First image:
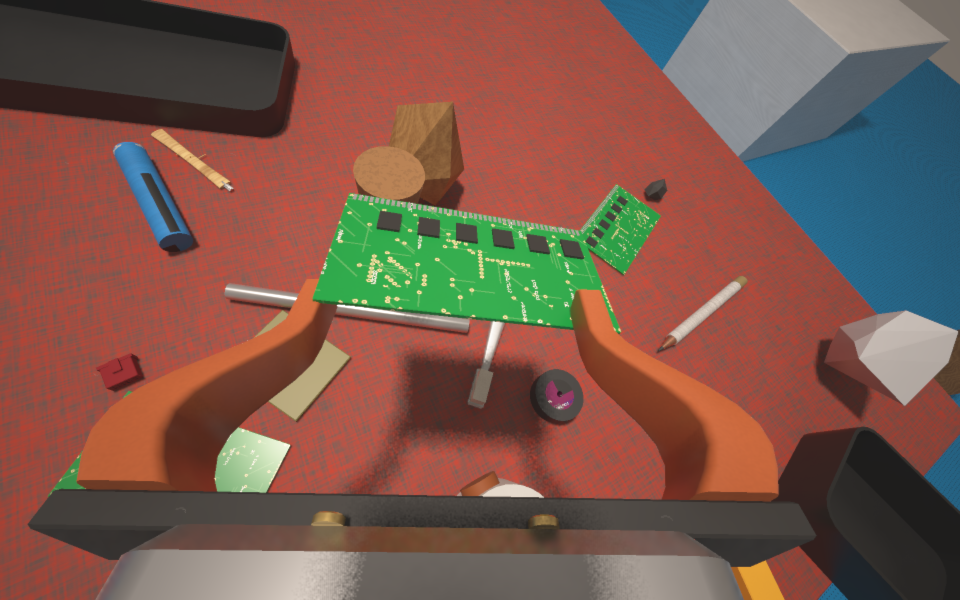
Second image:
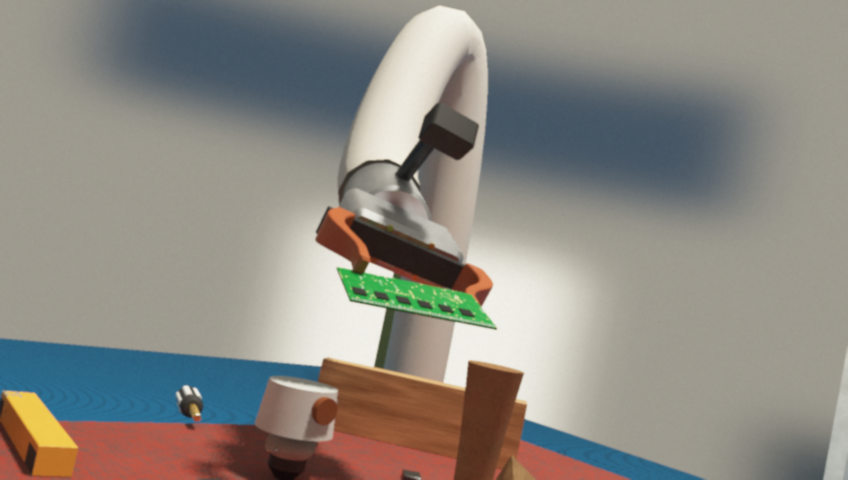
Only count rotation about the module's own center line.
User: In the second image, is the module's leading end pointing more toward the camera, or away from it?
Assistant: Toward
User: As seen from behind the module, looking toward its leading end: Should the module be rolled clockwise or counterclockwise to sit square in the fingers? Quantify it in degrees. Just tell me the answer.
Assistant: 10 degrees counterclockwise
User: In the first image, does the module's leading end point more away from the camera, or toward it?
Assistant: Away
